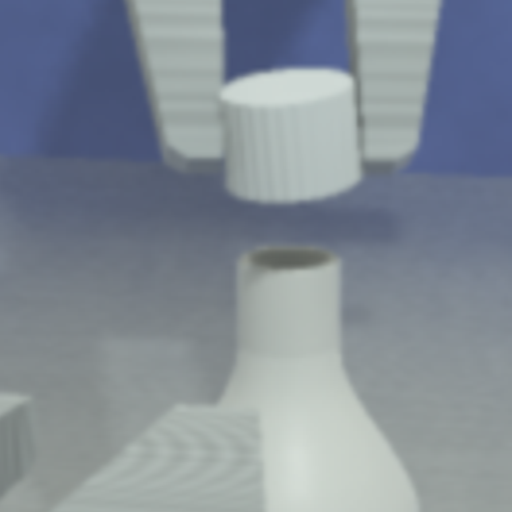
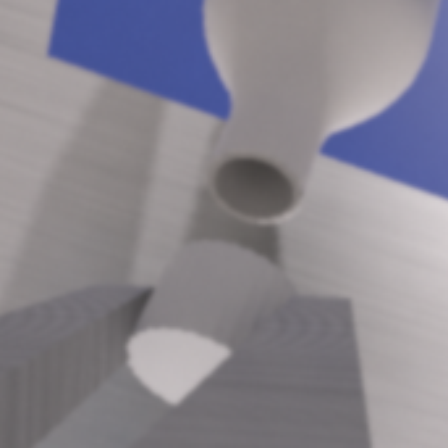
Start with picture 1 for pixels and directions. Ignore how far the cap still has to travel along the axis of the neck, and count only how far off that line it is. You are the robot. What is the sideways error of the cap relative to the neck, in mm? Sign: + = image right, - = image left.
+0.9 mm
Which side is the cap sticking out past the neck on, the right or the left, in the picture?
right
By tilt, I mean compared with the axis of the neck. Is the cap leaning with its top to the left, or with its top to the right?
Top to the left
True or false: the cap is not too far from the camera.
True
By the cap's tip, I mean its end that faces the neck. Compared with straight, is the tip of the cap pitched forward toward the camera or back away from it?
The tip is pitched back away from the camera.
